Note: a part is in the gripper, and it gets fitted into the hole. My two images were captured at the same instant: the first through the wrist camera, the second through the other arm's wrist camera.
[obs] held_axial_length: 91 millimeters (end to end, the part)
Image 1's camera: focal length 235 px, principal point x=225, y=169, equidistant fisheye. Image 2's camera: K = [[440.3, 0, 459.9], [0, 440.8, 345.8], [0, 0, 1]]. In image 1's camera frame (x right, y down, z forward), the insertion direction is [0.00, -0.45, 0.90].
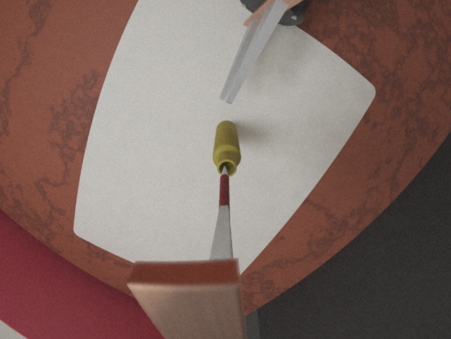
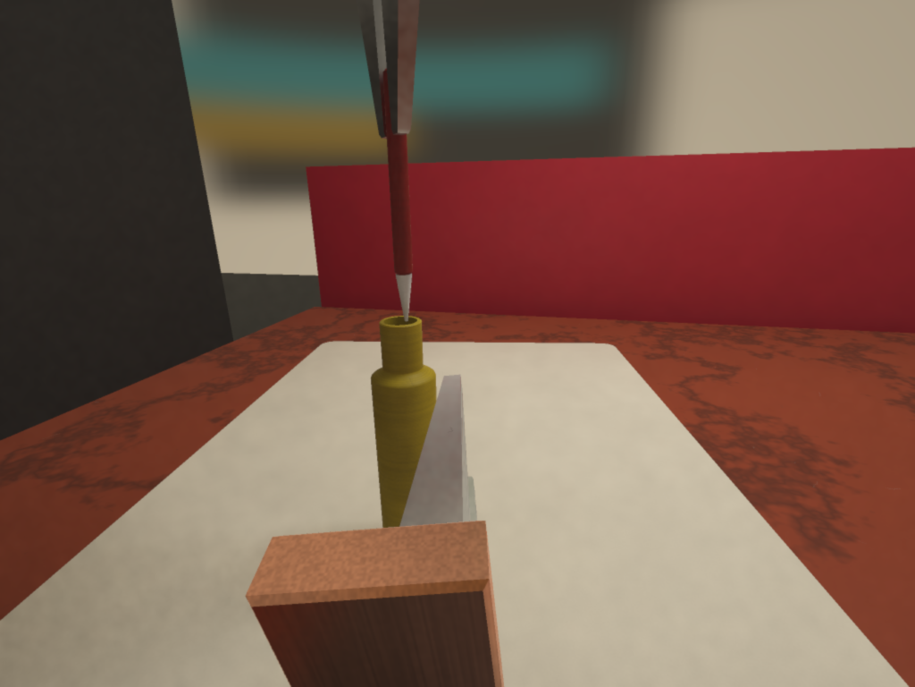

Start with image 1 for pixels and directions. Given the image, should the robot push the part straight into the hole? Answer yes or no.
Yes. It's lined up and straight, so guide it straight in.
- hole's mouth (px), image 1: x=226, y=168
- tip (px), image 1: x=224, y=166
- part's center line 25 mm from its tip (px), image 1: x=224, y=180
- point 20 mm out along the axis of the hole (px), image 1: x=227, y=179
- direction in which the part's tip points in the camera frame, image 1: [0.00, -0.45, 0.89]
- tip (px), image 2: x=406, y=320
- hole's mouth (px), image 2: x=400, y=320
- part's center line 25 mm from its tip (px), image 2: x=403, y=260
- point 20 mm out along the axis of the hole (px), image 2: x=397, y=272
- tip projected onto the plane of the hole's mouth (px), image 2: x=406, y=321
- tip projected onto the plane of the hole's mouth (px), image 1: x=224, y=166
